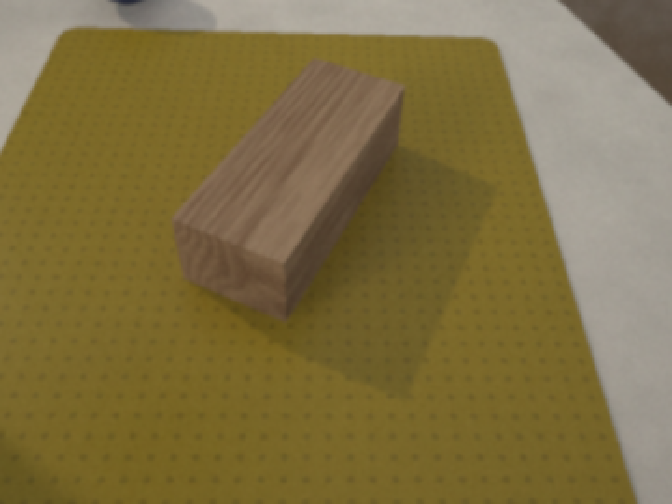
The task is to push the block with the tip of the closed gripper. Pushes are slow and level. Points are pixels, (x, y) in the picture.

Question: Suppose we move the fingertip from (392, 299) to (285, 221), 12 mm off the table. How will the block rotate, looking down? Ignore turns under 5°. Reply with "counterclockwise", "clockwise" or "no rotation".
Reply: clockwise
